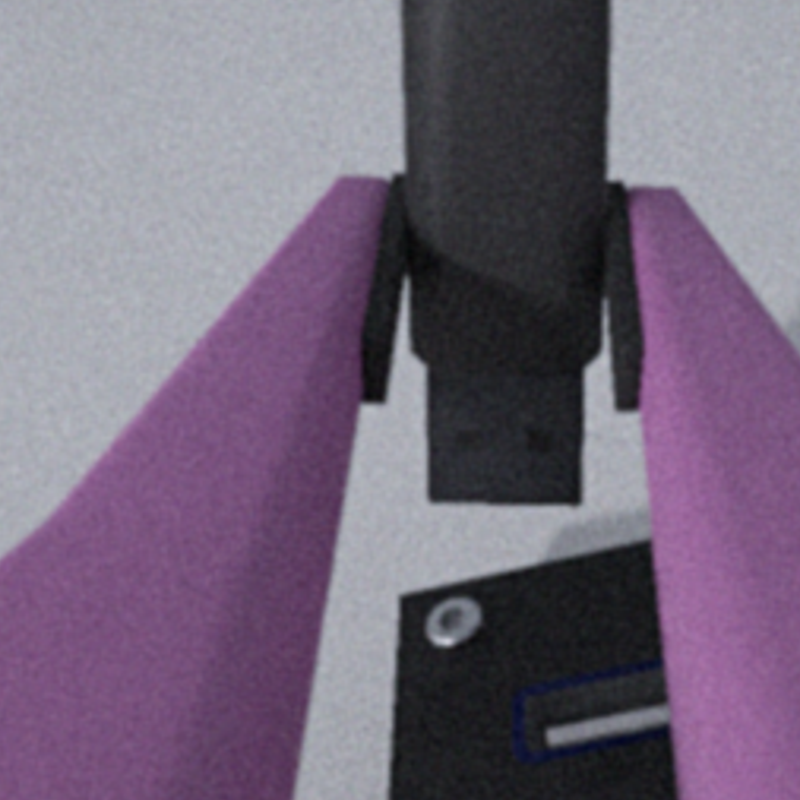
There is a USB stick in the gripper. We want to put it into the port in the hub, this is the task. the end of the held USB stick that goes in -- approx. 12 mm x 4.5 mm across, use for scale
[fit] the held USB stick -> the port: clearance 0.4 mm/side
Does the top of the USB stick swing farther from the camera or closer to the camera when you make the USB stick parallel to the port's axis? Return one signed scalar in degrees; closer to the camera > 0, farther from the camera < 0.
10
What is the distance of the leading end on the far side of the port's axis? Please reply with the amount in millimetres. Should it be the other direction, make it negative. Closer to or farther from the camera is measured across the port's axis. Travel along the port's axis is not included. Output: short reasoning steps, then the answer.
Leading end at x=506, y=492, port at x=604, y=708
Gap along the axis ≈ 14.2 mm
Pushed straight in, it lands at x=553, y=611
Its miss has a component of 109.6 px farther from the camera
Scale that way ≈ 9.69 px/mm
Offset = 109.6 / 9.69 = 11.3 mm
=> 11.3
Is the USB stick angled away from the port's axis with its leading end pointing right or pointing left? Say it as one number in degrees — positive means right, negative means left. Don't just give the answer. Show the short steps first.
Leading end at x=506, y=492
30 mm back along its center line: x=506, y=120
If it were straight, that would be at x=380, y=177
The difference has a component of 141.0 px right
At about 14.49 px/mm, that's 141.0 / 14.49 = 9.7 mm
Its top leans asin(9.7 / 30) = 19° that way, so its leading end points left
=> -19
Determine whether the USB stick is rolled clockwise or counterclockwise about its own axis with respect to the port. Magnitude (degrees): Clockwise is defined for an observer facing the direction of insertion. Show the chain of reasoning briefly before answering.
Across its leading end, its midline runs from x=429, y=491 to x=582, y=493
Matched to the port, that would run from x=429, y=492 to x=582, y=492
So it's rolled about 2° clockwise
=> Clockwise, 2°
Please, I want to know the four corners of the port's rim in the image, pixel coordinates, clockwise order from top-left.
x=524, y=697, x=680, y=664, x=689, y=720, x=526, y=753
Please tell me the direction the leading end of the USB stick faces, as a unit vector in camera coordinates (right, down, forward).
[0.00, 0.94, 0.34]
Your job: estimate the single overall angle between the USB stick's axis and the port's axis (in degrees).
21°
